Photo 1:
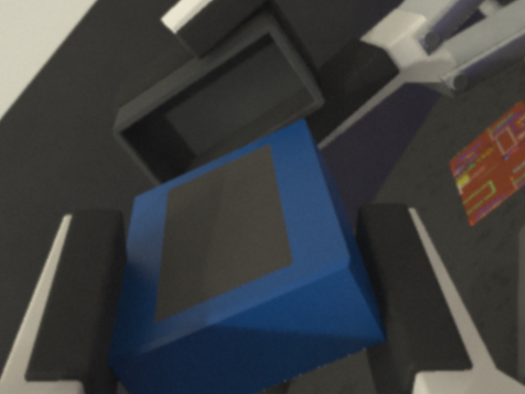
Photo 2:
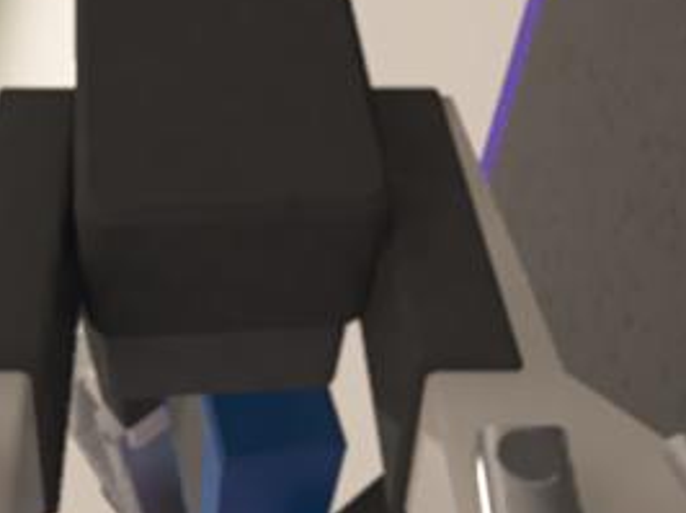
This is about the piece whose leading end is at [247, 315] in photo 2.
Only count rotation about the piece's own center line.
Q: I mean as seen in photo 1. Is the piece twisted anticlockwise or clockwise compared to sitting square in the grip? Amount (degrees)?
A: Anticlockwise, 26°
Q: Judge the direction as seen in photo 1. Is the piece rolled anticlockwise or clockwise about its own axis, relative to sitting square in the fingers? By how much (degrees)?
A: Anticlockwise, 26°
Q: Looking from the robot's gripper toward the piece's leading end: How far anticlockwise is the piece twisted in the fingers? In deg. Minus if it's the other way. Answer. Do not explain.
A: 26
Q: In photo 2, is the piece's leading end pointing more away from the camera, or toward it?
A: Toward
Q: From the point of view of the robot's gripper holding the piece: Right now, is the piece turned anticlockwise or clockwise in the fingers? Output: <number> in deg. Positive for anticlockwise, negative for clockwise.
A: 26
